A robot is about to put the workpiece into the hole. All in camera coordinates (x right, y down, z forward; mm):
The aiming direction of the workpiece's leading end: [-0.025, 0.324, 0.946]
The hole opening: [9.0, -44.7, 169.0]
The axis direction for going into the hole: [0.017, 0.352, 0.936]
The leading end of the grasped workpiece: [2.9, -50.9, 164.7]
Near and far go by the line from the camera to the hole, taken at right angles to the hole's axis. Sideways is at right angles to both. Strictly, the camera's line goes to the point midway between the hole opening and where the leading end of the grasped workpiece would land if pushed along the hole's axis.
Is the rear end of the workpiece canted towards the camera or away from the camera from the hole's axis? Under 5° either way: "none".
none
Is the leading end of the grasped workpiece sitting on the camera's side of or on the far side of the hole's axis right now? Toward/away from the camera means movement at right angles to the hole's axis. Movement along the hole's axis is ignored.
Far side
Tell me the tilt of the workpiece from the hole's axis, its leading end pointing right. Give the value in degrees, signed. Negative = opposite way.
-2
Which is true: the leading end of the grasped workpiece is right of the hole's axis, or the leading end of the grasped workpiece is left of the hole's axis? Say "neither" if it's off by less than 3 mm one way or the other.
Left
